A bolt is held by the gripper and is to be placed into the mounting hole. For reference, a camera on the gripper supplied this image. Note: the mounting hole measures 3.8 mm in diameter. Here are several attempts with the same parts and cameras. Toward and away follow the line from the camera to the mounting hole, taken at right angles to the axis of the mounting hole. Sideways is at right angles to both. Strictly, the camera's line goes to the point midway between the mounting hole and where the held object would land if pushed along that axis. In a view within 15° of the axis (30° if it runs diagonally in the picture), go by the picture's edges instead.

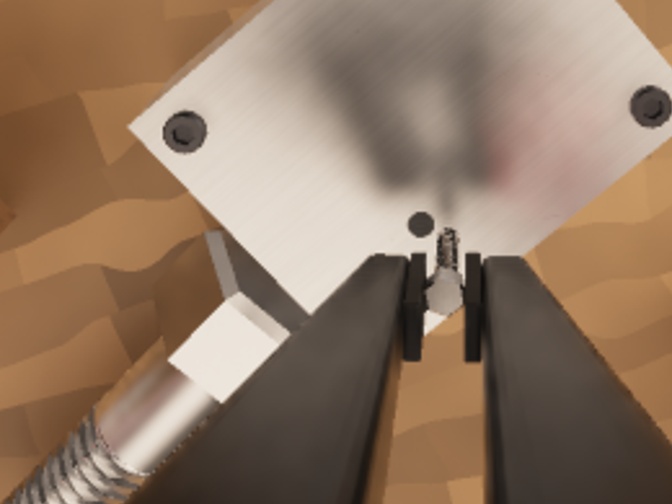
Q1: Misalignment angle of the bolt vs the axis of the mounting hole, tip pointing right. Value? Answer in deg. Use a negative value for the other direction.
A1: 4
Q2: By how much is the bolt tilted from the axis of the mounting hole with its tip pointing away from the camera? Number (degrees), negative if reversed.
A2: 3
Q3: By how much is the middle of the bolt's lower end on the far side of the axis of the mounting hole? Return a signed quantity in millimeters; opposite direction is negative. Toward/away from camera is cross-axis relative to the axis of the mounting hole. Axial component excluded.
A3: 0.5

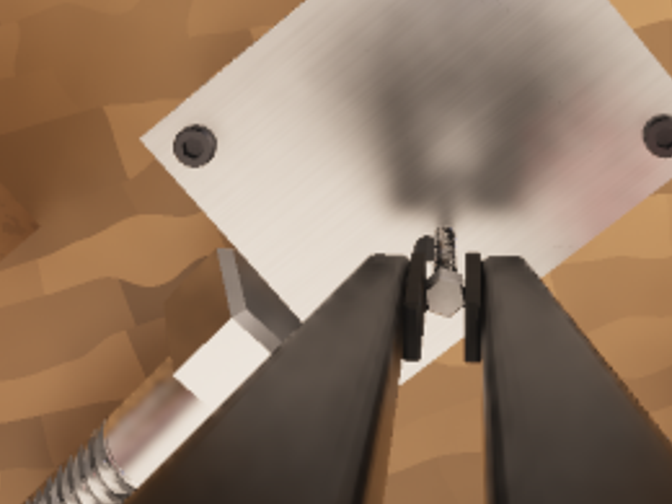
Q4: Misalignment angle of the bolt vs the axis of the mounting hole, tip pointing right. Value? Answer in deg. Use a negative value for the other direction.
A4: -2
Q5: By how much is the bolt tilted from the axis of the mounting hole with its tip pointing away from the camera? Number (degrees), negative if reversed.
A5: -1
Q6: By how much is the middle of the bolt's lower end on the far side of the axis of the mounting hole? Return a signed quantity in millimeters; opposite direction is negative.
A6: -2.6

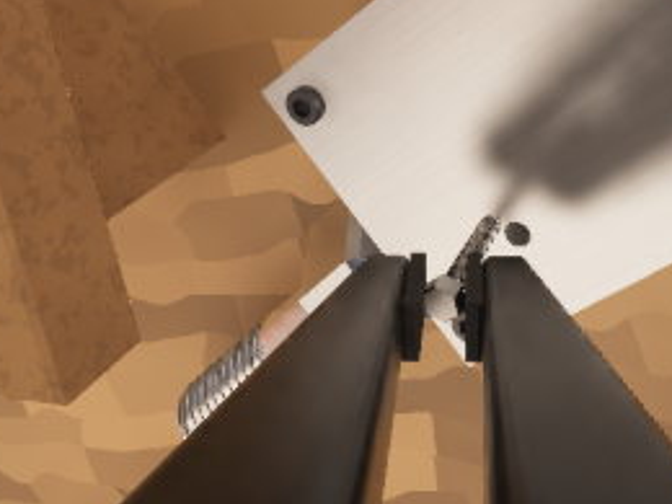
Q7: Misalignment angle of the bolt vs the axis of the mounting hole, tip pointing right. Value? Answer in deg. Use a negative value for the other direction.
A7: -2
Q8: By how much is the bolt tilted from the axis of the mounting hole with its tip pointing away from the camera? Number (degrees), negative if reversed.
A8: -2

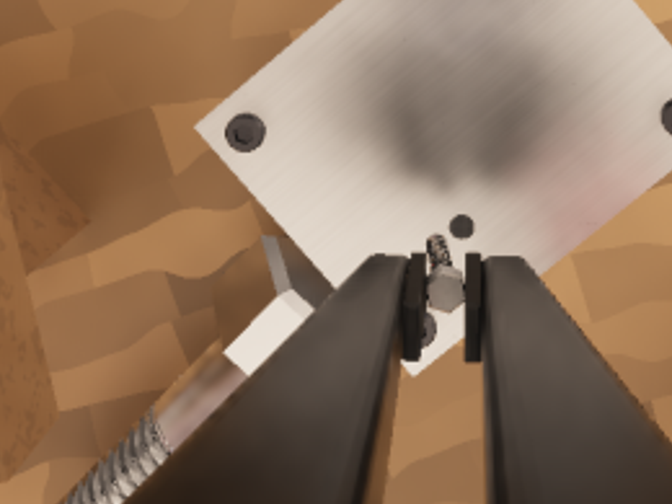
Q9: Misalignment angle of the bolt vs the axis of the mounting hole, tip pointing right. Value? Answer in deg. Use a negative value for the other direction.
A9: -6
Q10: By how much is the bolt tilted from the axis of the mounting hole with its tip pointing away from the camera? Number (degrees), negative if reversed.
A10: 2
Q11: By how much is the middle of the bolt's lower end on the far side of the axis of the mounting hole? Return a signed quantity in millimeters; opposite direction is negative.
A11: -1.3

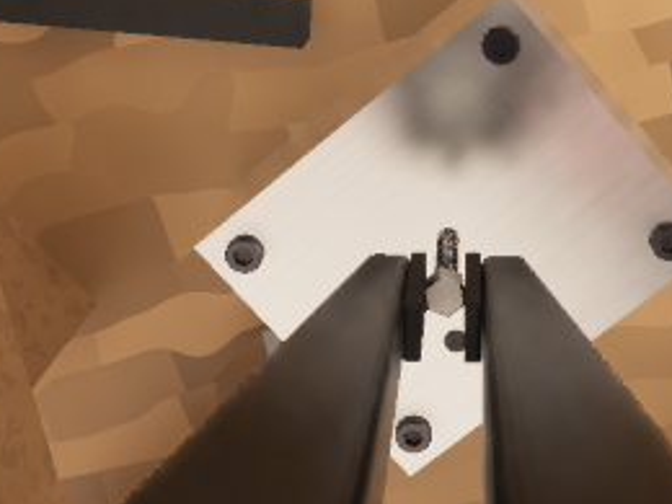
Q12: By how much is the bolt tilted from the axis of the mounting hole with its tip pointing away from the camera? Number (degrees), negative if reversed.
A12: 2
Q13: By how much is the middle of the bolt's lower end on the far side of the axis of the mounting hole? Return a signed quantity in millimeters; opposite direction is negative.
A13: -22.2

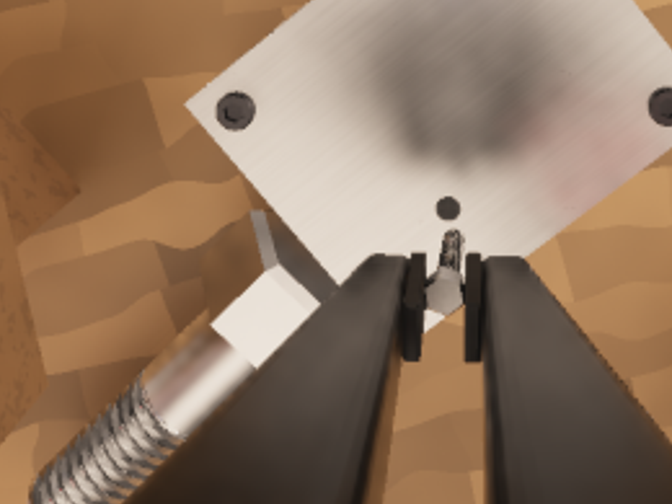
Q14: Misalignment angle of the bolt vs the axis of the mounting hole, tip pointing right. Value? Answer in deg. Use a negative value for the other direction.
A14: 3
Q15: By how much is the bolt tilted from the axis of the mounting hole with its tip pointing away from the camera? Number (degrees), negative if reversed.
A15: 1
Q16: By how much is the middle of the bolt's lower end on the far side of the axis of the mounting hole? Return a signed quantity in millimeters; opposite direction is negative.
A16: -0.7

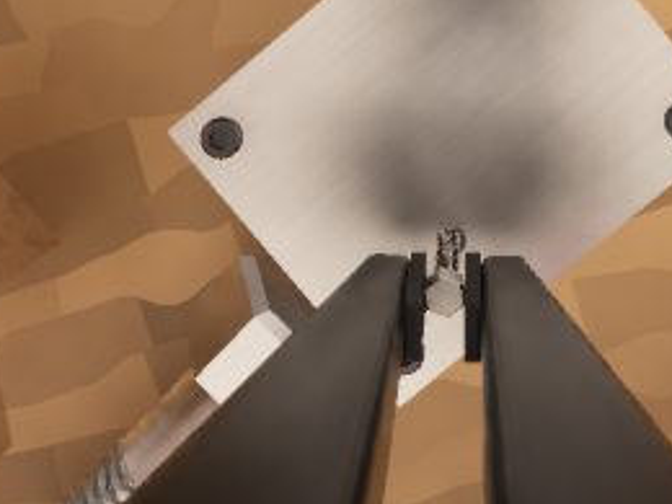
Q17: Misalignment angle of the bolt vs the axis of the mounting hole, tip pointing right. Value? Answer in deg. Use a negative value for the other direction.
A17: -1
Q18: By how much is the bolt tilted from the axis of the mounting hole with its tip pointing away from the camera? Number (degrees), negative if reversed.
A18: -6
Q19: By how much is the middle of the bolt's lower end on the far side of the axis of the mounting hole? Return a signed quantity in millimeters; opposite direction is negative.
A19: -0.9

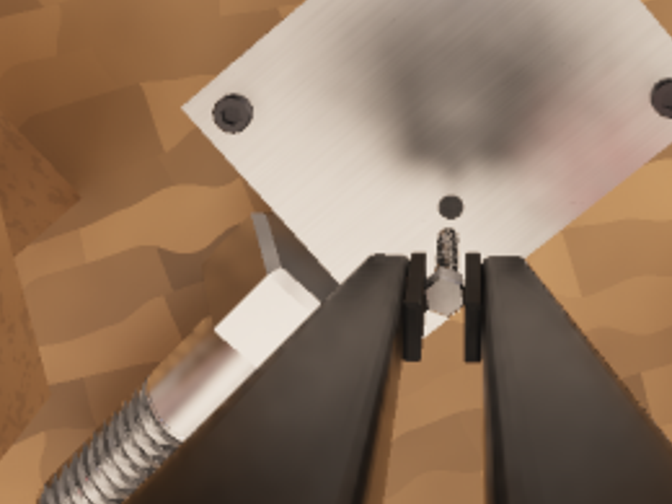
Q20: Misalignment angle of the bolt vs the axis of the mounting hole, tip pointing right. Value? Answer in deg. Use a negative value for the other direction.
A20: 0
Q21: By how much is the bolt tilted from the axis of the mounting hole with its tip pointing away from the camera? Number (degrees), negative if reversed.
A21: 0
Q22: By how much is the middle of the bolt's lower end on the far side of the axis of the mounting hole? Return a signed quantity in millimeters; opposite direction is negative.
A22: 0.0
